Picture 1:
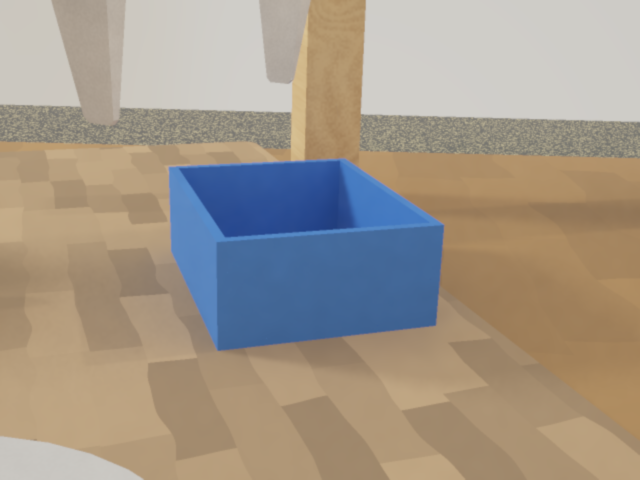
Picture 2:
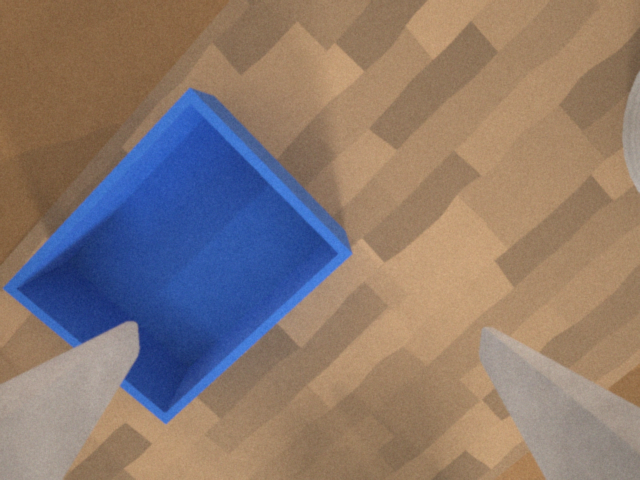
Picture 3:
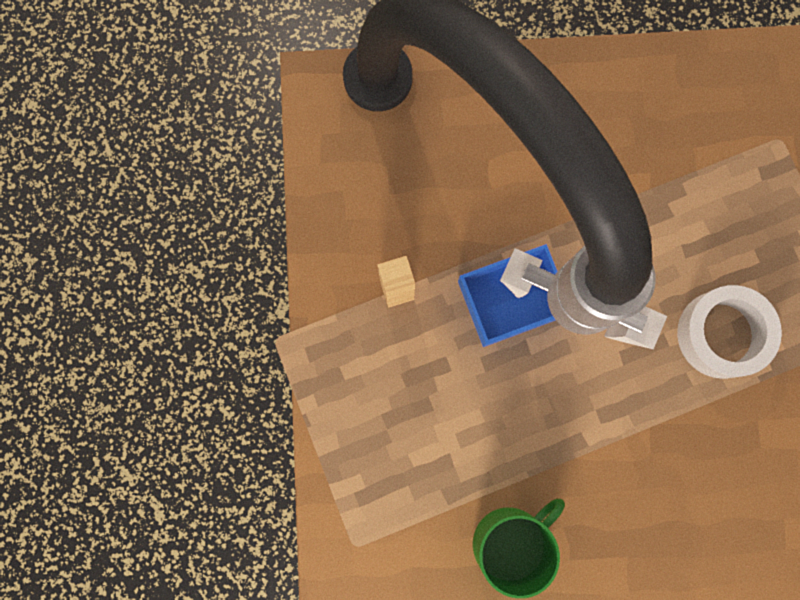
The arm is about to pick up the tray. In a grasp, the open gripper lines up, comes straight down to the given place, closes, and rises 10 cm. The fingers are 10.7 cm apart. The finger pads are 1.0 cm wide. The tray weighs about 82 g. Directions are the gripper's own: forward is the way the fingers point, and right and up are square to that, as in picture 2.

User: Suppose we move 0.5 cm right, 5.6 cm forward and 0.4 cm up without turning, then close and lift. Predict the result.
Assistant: It's held firmly, and lifts cleanly.

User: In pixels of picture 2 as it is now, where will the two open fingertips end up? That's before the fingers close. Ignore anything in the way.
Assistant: (197, 271) and (445, 275)

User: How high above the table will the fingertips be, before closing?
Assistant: 3.3 cm

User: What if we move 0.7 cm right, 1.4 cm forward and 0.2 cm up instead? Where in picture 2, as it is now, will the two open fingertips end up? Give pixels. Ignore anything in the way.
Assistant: (174, 314) and (487, 319)

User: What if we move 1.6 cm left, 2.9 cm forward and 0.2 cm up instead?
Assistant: (124, 295) and (412, 300)

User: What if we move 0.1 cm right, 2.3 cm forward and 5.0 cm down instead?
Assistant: (172, 429) and (448, 432)

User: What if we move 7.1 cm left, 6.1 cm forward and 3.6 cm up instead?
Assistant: (16, 191) and (271, 196)

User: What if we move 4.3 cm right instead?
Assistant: (278, 338) and (616, 343)

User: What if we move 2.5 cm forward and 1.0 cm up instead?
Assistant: (162, 280) and (459, 285)
